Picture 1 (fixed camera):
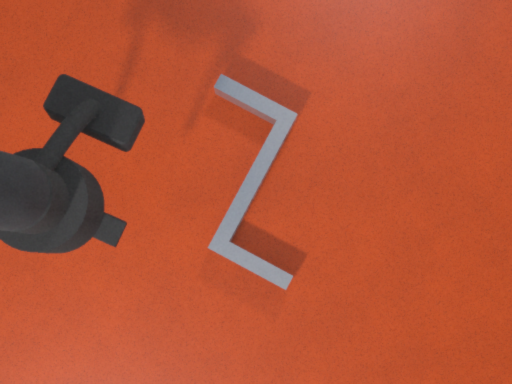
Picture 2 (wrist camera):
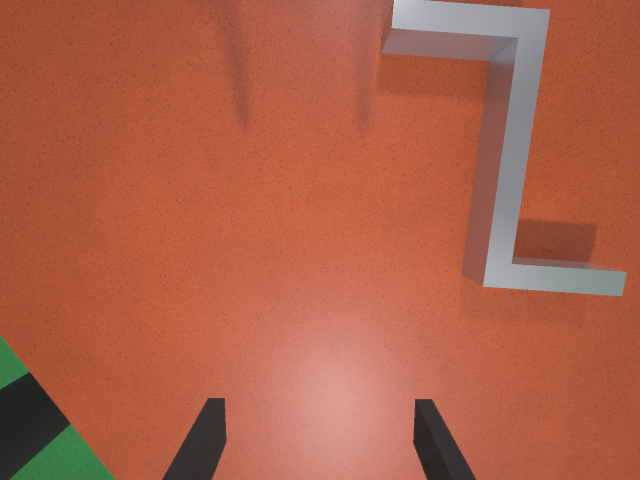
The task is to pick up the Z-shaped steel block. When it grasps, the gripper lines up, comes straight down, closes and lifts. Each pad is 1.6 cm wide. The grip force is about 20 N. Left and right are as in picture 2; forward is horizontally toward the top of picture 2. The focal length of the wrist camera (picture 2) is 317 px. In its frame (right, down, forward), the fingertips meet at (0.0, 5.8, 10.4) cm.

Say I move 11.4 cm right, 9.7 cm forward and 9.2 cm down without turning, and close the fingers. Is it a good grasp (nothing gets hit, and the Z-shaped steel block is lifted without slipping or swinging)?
No.

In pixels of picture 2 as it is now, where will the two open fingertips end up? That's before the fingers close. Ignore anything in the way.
(466, 153) and (572, 154)

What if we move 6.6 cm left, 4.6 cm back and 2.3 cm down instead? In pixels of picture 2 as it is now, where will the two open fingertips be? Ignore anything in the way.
(90, 479) and (235, 479)

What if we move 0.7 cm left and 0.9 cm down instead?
(214, 400) and (385, 401)
